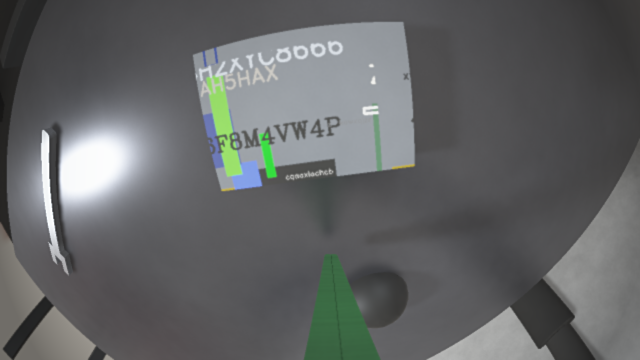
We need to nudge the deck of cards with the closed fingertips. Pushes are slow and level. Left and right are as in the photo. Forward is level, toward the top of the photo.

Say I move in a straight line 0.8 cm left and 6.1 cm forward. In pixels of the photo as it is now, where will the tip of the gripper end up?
(313, 142)

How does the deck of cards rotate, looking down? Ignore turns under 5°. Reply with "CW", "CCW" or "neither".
neither

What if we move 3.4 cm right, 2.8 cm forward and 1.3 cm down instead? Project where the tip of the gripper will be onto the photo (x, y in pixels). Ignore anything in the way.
(394, 199)

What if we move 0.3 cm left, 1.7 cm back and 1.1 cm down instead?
(323, 268)

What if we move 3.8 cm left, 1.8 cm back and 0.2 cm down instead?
(263, 278)
